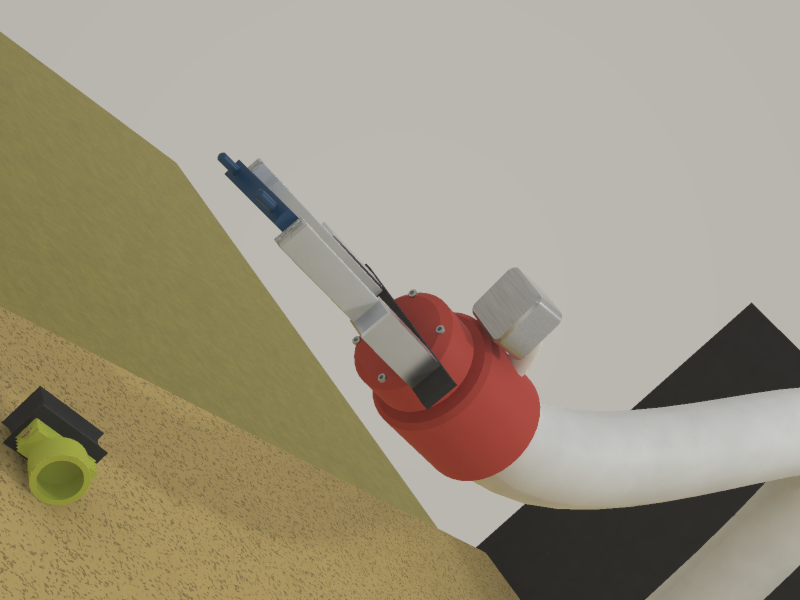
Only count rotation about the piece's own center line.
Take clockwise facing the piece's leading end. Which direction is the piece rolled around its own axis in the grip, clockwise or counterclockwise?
Counterclockwise
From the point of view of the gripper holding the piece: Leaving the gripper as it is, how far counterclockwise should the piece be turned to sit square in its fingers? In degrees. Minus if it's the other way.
6.8
